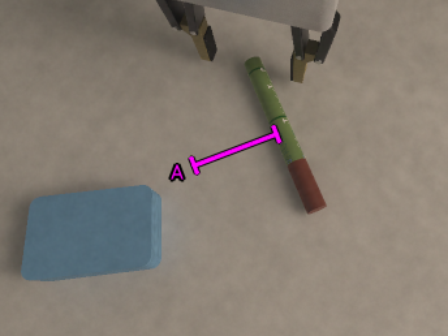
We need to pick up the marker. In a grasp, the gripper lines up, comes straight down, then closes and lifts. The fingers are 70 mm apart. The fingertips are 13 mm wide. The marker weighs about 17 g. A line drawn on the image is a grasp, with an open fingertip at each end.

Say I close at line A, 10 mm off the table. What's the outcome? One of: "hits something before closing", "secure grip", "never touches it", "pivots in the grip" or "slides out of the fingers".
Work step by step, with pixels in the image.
Open fingertips: [194, 165] and [276, 134]
Way in: a finger hits the marker at [286, 135].
Answer: hits something before closing
